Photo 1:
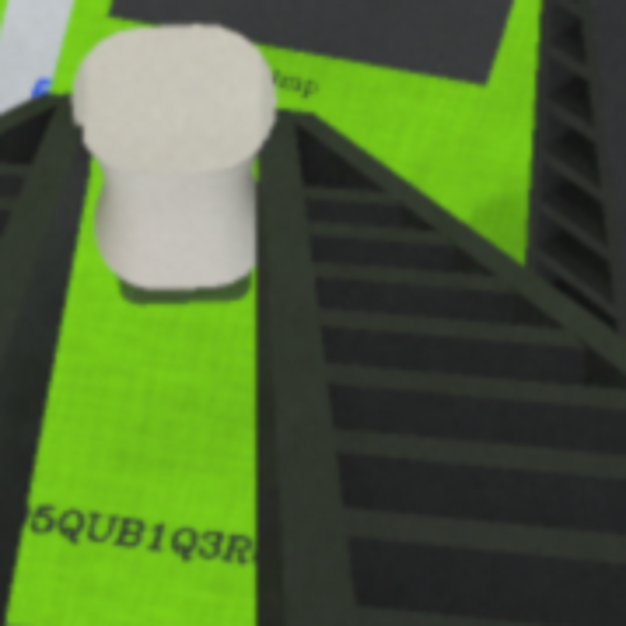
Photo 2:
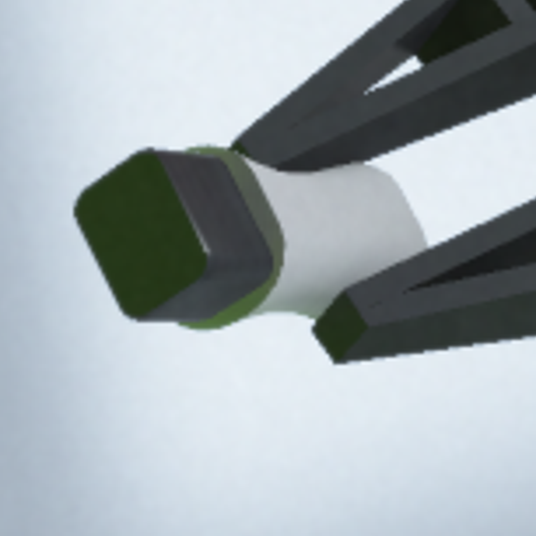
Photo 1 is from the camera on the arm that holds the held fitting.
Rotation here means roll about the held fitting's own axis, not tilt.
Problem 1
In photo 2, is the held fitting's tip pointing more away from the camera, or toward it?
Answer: toward
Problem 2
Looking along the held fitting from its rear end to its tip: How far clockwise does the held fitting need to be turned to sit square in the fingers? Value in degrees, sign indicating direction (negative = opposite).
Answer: 7
